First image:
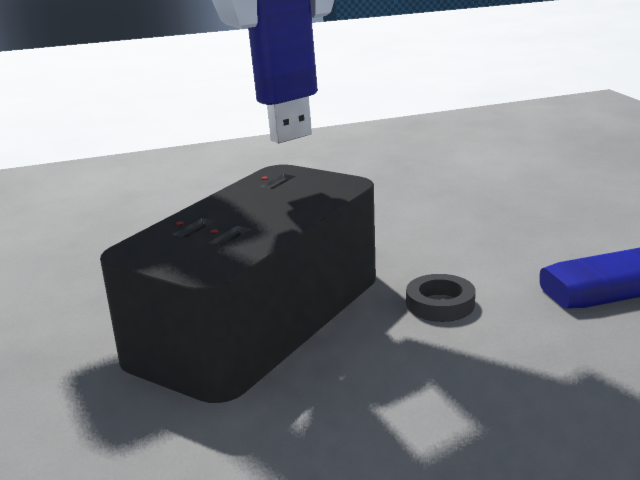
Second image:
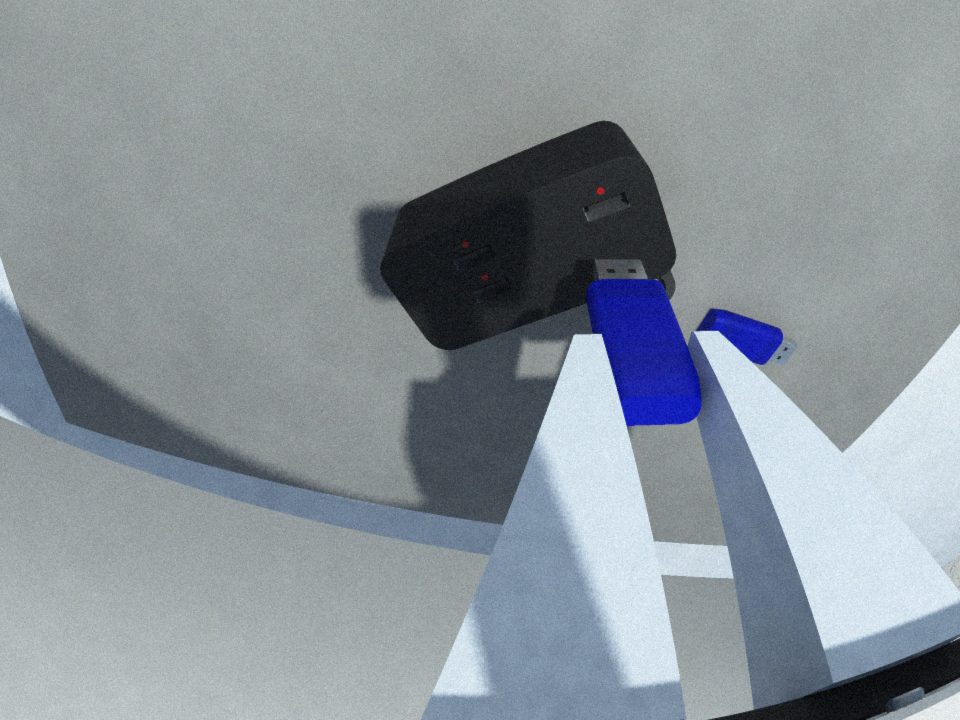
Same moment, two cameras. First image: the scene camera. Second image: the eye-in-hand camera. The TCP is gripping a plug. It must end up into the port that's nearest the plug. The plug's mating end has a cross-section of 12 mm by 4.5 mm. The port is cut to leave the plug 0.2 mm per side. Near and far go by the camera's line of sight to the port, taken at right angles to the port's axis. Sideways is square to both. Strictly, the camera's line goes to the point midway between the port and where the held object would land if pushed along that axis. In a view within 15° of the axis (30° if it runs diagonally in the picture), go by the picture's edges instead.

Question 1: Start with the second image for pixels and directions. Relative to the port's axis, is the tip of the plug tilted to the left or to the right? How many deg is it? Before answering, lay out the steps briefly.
Tip at [616, 266]
30 mm back along its center line: [639, 343]
If it were straight, that would be at [642, 345]
The difference has a component of 1.5 px to the left
At about 4.77 px/mm, that's 1.5 / 4.77 = 0.3 mm
Its back end leans asin(0.3 / 30) = 1° that way, so its tip points to the right
Answer: Right, 1 degree
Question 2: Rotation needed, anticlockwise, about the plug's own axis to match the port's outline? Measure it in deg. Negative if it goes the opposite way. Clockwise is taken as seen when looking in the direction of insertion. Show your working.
Across its tip, its midline runs from [593, 266] to [639, 266]
Matched to the port, that would run from [594, 274] to [638, 258]
So it's rolled about 23° clockwise
Answer: 23
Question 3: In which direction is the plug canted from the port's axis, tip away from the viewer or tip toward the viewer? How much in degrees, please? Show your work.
If it were straight, the plug would be seen about 35° from end-on
It's seen about 33° from end-on
Its back end leans 35 - 33 = 2° toward the viewer, so its tip points away from the viewer
Answer: Away, 2 degrees
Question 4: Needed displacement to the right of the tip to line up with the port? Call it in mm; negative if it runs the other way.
3.0
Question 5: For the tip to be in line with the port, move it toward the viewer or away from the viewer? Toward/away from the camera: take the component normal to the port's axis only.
Toward
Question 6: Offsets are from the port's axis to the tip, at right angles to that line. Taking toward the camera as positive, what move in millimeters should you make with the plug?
8.3 mm
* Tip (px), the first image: [291, 137]
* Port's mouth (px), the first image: [278, 181]
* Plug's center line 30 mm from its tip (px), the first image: [281, 33]
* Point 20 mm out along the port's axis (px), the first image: [273, 118]
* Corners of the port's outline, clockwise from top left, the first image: [260, 186], [283, 173], [296, 176], [273, 189]
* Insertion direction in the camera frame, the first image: [0.05, 0.91, 0.42]
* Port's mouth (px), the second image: [606, 206]
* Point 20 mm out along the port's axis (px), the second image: [621, 244]
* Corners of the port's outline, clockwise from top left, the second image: [582, 207], [625, 191], [630, 206], [588, 222]
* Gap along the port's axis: 16.0 mm
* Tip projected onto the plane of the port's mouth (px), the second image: [605, 235]
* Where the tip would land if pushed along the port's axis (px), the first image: [295, 188]
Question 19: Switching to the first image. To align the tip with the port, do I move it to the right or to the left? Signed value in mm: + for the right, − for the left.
-4.9
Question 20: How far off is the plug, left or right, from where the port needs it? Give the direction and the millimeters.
4.9 mm right
